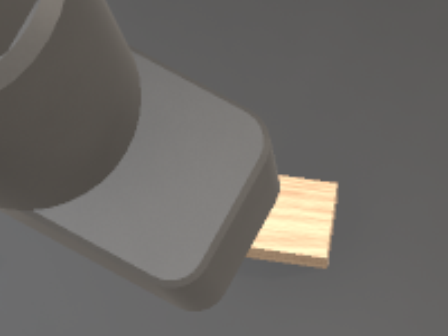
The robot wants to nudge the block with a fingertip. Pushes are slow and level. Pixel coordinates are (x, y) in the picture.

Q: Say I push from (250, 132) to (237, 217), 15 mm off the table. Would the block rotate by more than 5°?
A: Yes.
